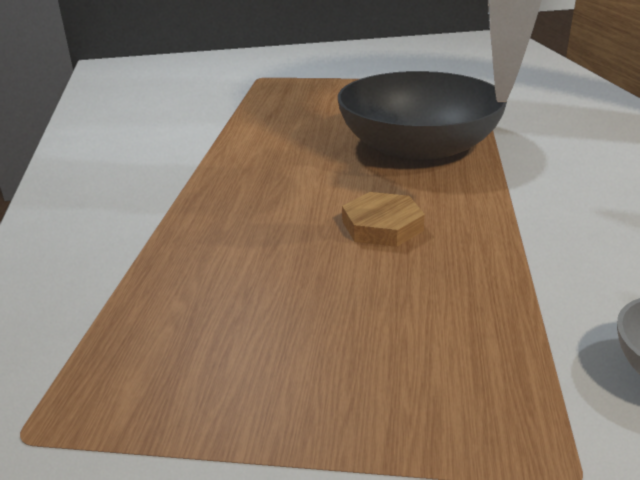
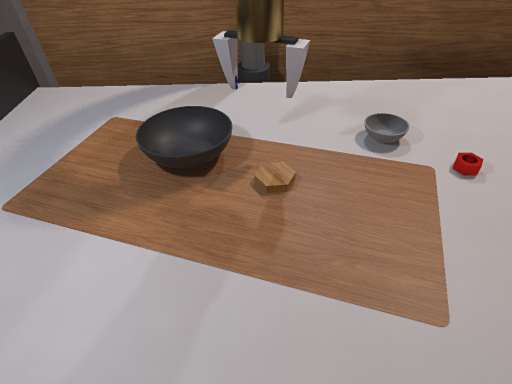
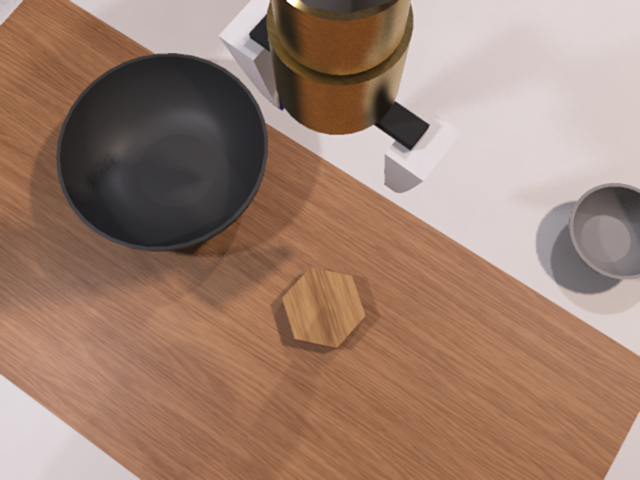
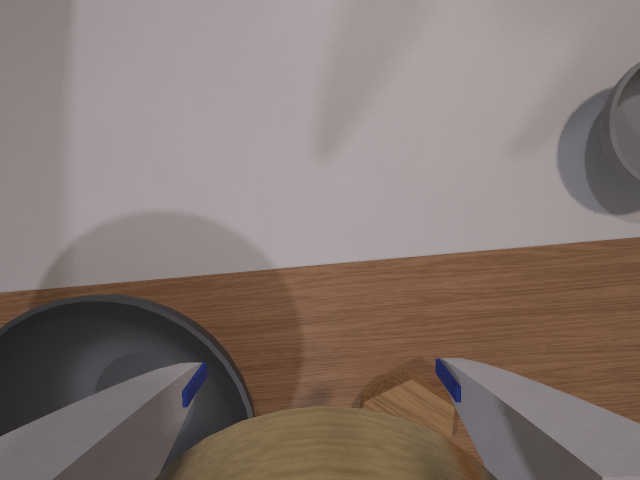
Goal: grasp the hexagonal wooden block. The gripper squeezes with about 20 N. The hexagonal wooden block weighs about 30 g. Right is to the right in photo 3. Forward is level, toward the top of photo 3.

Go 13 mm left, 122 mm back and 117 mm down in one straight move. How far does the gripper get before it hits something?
About 162 mm
